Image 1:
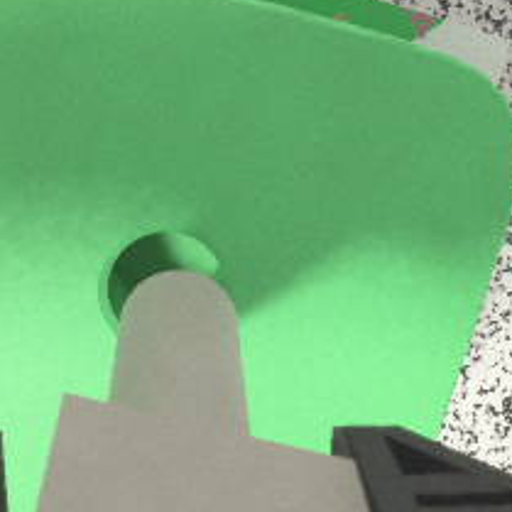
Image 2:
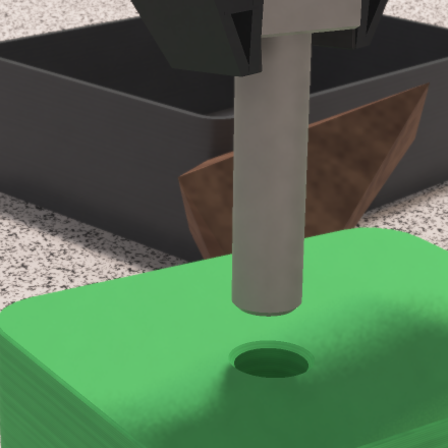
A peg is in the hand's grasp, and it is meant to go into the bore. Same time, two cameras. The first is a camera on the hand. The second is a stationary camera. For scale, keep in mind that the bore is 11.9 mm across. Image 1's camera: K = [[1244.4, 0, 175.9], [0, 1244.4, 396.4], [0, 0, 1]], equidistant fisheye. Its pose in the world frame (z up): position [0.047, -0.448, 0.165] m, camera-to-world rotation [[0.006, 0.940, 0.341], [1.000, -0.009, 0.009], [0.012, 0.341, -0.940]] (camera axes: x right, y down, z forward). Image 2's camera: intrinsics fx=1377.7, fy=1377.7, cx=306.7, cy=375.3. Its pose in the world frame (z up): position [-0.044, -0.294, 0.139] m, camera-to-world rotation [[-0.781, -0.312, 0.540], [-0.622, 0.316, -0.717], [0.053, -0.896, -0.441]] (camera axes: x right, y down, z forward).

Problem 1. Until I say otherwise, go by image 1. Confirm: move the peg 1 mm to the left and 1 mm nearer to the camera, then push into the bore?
Not yet. Tilt the peg's tail end 2° nearer to the camera, pivoting on its leading end. Then make that move, and push it straight in.
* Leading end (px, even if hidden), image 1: x=178, y=323
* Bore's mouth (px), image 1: x=166, y=291
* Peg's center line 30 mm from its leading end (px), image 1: x=176, y=459
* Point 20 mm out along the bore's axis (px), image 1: x=166, y=352
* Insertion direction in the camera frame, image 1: [-0.01, -0.34, 0.94]
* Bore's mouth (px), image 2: x=271, y=358
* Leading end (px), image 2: x=266, y=305
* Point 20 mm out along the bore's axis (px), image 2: x=277, y=240
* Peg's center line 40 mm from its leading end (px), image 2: x=273, y=45
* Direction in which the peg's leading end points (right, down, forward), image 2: [-0.04, 0.91, 0.40]
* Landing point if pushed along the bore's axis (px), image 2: x=264, y=359
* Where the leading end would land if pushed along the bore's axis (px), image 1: x=177, y=296
